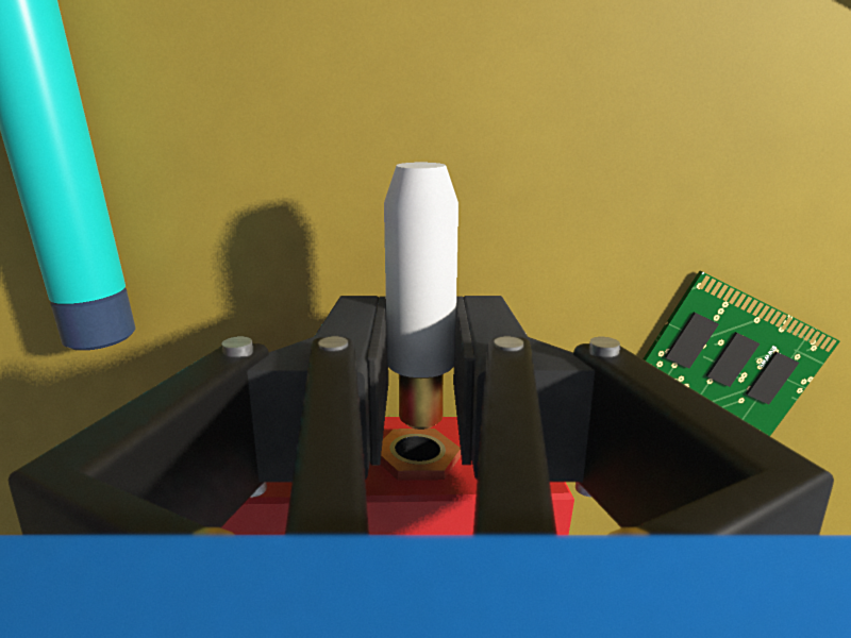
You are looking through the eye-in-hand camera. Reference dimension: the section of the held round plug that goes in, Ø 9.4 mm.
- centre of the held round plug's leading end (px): (421, 421)
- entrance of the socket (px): (417, 448)
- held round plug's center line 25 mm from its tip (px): (421, 313)
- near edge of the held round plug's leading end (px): (420, 429)
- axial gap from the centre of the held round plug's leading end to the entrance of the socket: 3.9 mm
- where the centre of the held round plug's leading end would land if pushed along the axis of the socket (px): (420, 437)

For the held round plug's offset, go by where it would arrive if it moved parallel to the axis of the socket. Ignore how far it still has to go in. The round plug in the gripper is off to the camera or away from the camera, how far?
Away from the camera, 4.6 mm.

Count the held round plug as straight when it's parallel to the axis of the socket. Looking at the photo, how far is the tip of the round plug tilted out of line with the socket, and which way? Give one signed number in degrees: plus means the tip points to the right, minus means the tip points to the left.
3°
